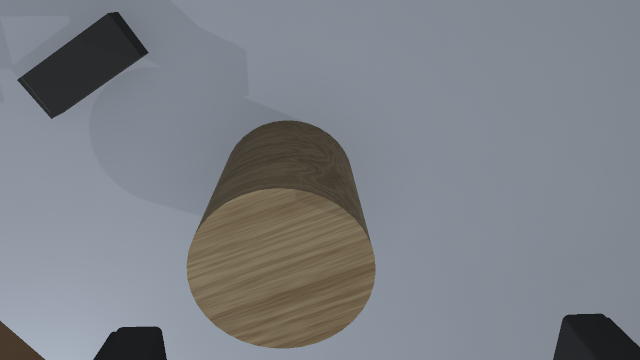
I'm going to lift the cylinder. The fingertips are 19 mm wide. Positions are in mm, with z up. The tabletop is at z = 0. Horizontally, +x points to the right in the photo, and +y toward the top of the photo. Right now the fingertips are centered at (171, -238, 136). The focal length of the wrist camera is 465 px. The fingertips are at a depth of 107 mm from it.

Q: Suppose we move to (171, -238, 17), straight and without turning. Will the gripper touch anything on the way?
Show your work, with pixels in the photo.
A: Path of the gripper's tip: (363, 357) to (333, 170)
Height above the table: 136 mm to 17 mm
After 54 mm, a finger hits the cylinder at (212, 268).
Answer: Yes
